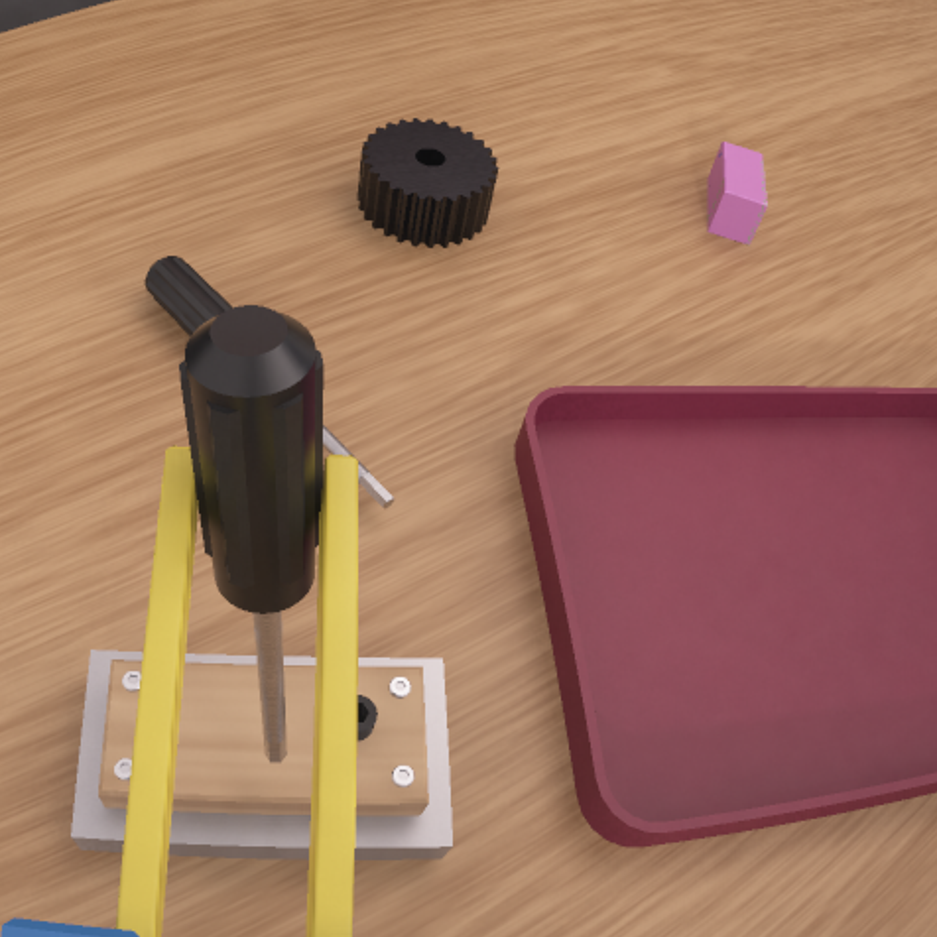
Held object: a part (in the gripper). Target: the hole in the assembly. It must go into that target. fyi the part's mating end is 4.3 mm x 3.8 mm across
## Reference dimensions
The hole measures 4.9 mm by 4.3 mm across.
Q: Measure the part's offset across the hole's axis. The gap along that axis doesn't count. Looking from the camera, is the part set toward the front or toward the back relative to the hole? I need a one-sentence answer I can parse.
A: It is set toward the front.

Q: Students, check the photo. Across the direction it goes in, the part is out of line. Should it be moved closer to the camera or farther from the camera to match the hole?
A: Farther

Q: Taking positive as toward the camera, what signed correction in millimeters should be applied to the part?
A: -13.0 mm

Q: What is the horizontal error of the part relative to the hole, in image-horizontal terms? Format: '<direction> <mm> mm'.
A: left 14.4 mm

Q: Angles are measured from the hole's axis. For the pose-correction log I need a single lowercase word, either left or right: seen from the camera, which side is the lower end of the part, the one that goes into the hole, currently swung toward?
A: right

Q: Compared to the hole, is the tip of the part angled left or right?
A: Right.

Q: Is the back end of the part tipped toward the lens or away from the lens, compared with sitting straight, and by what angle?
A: Away from the lens, 6°

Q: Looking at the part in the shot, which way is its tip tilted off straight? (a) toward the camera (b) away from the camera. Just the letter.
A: a

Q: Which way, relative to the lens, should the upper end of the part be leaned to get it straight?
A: Toward the lens
